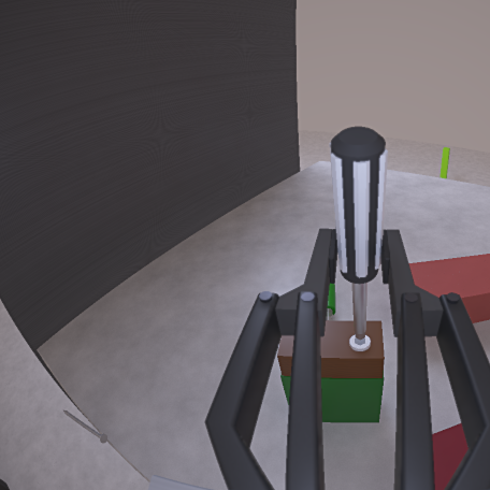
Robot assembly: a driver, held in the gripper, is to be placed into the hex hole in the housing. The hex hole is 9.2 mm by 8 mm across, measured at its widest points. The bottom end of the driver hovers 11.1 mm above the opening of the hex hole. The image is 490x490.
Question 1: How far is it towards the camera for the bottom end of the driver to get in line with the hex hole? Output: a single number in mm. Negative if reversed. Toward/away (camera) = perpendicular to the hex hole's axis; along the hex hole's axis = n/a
-5
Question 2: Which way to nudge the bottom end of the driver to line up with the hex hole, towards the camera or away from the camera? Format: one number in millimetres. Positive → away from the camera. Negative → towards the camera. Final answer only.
5
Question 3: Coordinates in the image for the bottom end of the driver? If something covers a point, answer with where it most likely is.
(360, 335)
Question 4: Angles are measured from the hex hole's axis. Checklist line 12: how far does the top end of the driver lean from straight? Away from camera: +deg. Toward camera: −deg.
-18°
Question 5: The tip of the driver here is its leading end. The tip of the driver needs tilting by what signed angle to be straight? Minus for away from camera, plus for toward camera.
+18°
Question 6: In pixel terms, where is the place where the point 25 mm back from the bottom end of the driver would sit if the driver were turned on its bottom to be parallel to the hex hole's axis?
(360, 309)
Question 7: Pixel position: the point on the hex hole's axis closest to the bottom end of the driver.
(360, 330)
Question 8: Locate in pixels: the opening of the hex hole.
(360, 341)
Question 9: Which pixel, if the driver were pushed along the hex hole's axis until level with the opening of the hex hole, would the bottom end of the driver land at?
(359, 345)
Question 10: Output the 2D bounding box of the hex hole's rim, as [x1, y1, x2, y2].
[354, 336, 365, 345]
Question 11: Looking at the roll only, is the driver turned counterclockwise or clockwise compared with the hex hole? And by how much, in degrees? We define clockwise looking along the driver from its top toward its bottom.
Unclear from this view: probably between 10 deg clockwise and 21 deg counterclockwise. A closer look or another angle would help.
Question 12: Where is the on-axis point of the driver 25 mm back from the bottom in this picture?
(359, 318)
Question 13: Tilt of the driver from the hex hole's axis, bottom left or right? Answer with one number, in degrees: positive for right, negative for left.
1
